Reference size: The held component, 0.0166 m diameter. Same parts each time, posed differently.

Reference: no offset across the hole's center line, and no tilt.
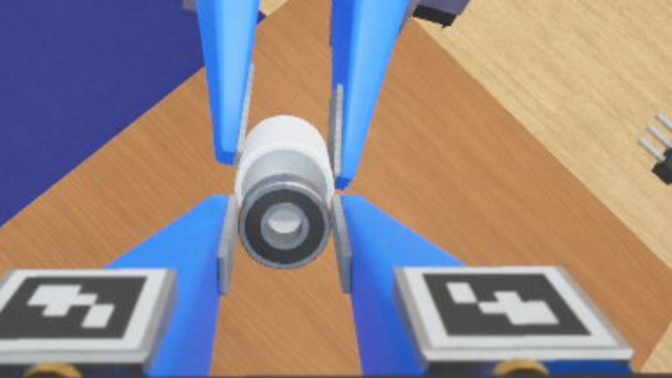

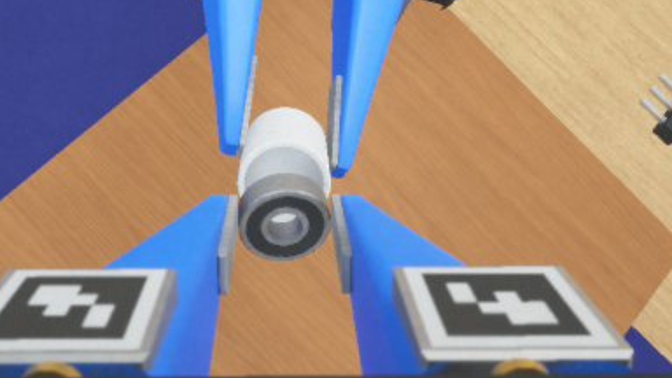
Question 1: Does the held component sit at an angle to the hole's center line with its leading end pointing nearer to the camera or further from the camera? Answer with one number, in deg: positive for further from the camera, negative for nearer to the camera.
-14
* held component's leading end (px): (282, 209)
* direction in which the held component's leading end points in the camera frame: [-0.10, -0.54, 0.84]
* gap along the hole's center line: 24 mm

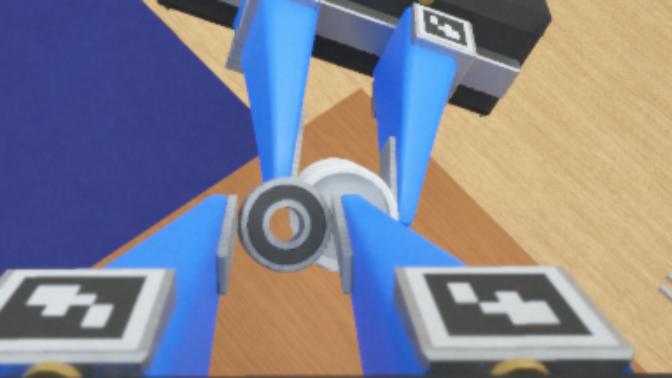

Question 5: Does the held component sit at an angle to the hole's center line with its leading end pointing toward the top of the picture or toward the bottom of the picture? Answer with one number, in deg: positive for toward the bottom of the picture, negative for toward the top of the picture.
+7
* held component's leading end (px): (282, 224)
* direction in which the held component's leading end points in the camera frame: [-0.16, 0.11, 0.98]

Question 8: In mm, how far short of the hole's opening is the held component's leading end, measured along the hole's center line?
Hard to tell when looking along the axis: probably 0 to 6 mm. A side view would help.

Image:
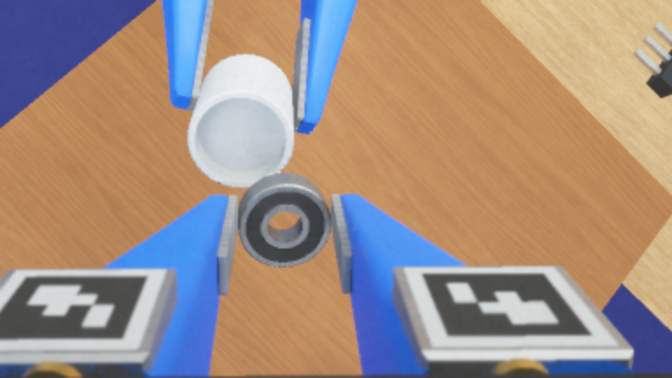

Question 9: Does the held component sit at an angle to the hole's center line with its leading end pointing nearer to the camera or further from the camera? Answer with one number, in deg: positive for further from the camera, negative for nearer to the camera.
+2
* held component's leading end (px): (282, 214)
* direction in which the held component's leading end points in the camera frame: [-0.10, -0.34, 0.93]
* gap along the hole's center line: 9 mm

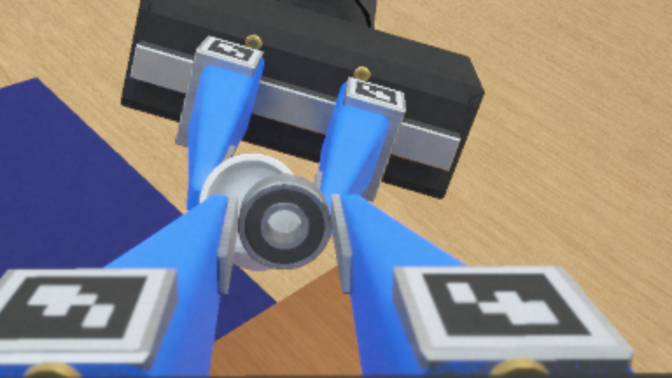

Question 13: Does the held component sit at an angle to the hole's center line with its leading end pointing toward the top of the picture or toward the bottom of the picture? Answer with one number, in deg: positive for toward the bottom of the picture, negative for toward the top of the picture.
-32
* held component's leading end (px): (284, 216)
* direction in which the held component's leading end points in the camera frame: [0.00, -0.24, 0.97]

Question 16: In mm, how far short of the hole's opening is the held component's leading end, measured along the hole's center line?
Hard to tell when looking along the axis: probably 0 to 9 mm. A side view would help.

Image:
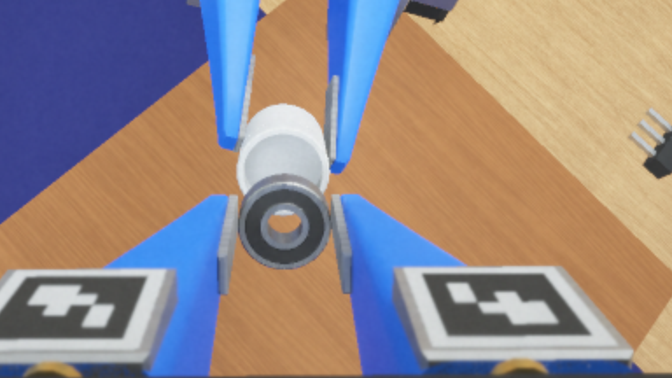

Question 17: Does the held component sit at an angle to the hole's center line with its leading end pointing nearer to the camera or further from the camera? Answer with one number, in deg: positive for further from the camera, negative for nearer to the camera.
0
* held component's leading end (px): (284, 216)
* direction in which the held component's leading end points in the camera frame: [0.00, -0.24, 0.97]
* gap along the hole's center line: 26 mm

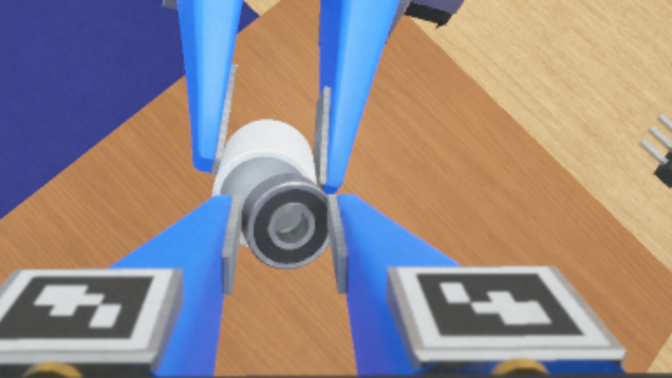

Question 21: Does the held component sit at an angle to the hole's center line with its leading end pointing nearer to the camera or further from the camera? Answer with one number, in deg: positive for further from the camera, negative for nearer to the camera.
-1
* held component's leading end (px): (284, 216)
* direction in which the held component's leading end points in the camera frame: [-0.26, -0.25, 0.93]
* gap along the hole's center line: 5 mm

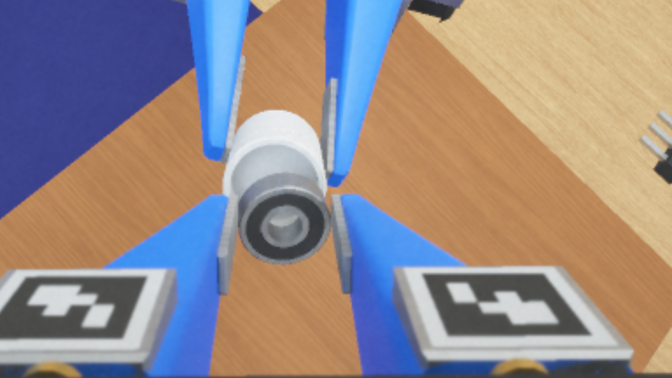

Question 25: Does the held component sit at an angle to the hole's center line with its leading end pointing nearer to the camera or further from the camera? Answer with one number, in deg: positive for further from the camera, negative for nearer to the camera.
-12
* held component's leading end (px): (282, 211)
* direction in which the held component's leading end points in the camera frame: [-0.11, -0.44, 0.89]
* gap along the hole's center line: 9 mm
